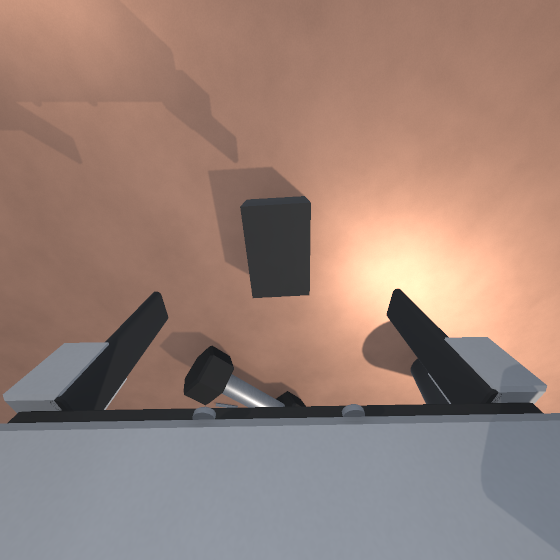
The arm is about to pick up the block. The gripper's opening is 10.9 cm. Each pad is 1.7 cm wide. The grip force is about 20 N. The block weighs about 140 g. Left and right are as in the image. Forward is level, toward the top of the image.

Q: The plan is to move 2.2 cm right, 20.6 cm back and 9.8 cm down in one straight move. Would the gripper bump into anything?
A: Yes
